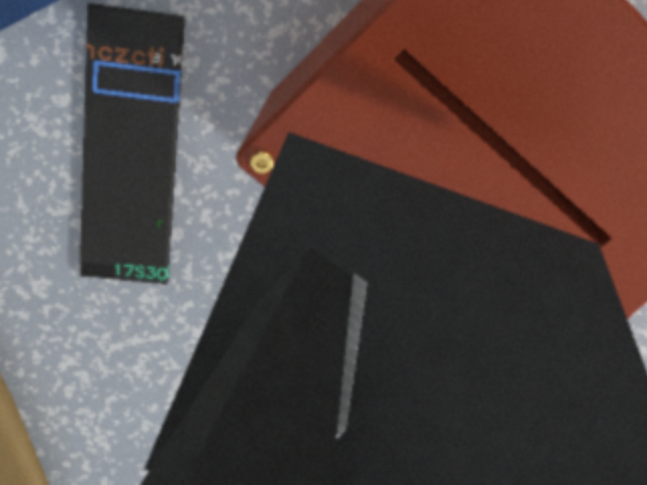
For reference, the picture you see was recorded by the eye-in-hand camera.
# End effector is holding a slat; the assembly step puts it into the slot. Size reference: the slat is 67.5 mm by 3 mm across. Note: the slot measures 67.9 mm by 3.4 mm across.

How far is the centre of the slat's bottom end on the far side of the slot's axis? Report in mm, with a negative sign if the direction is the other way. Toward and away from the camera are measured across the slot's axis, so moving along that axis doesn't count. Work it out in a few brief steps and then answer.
Leading end at (446, 195), slot at (507, 153)
Gap along the axis ≈ 19.4 mm
Pushed straight in, it lands at (445, 152)
Its miss has a component of 8.7 px toward the camera
Scale that way ≈ 4.03 px/mm
Offset = 8.7 / 4.03 = 2.2 mm
Final answer: -2.2
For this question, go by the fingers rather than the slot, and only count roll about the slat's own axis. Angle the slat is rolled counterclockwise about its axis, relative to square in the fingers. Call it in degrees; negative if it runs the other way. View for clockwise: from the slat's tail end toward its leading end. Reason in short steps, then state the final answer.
Across its leading end, its midline runs from (285, 137) to (595, 248)
Square in the fingers, that would run from (312, 94) to (567, 286)
So it's rolled about 18° counterclockwise
Final answer: 18
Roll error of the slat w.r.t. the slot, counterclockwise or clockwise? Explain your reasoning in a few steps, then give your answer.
Across its leading end, its midline runs from (285, 137) to (595, 248)
Matched to the slot, that would run from (319, 86) to (560, 293)
So it's rolled about 21° counterclockwise
Final answer: counterclockwise
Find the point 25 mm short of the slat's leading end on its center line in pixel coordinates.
(449, 269)
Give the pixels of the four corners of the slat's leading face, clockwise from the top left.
(288, 131), (598, 242), (592, 254), (283, 144)
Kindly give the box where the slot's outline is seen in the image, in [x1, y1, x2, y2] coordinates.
[393, 49, 612, 247]
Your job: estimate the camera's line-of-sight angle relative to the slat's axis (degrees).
29
